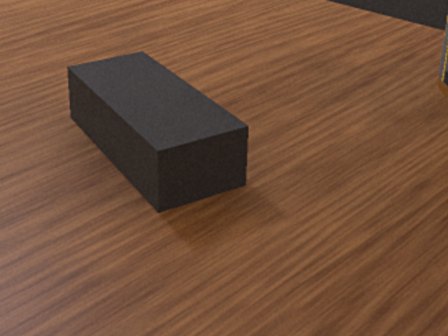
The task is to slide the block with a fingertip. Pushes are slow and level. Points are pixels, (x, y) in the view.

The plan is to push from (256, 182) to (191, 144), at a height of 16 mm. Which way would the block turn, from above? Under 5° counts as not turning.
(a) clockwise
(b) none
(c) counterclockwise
b
